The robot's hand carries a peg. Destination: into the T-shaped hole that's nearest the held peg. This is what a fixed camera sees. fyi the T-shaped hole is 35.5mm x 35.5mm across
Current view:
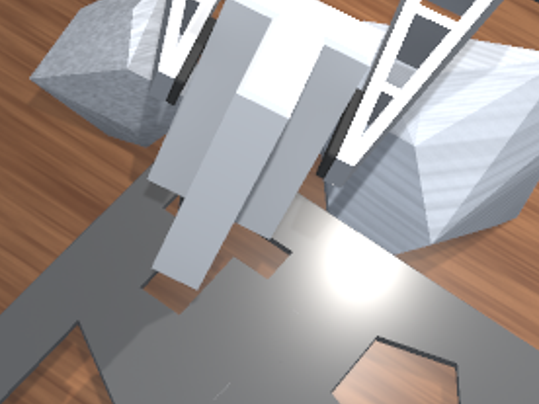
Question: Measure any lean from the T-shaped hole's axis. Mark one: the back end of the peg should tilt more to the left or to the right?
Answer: left
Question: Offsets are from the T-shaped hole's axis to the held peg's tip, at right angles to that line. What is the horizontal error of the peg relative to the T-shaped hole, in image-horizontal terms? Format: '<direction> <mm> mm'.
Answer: left 1.7 mm
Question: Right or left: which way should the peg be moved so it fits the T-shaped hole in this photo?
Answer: right
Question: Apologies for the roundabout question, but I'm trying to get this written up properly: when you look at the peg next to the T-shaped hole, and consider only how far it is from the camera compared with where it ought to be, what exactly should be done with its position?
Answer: Move it farther from the camera
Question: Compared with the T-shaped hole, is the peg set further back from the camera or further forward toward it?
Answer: Further forward
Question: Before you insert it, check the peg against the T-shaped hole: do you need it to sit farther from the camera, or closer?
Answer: Farther
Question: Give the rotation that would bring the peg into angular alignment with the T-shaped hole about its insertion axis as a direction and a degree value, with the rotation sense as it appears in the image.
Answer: clockwise 16 deg
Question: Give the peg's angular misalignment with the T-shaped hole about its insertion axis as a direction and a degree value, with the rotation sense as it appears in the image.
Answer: anticlockwise 16 deg
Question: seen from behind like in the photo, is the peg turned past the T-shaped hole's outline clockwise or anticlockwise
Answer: anticlockwise
